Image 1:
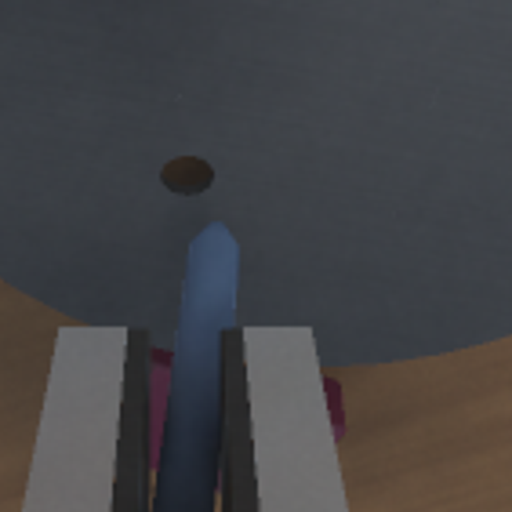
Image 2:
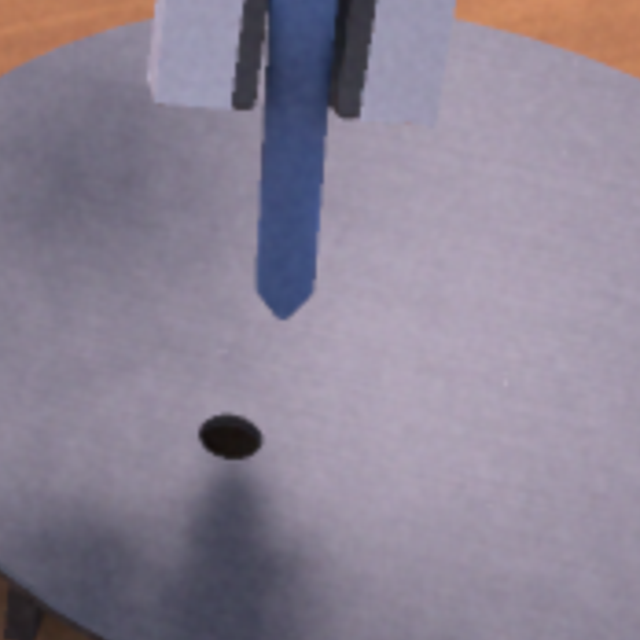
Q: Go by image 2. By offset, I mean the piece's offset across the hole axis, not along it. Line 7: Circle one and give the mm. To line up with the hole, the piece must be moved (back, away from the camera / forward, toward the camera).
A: Forward, toward the camera, 5 mm

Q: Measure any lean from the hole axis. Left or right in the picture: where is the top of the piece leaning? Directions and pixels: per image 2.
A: Left

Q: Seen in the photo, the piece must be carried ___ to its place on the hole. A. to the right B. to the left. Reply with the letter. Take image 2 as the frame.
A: B
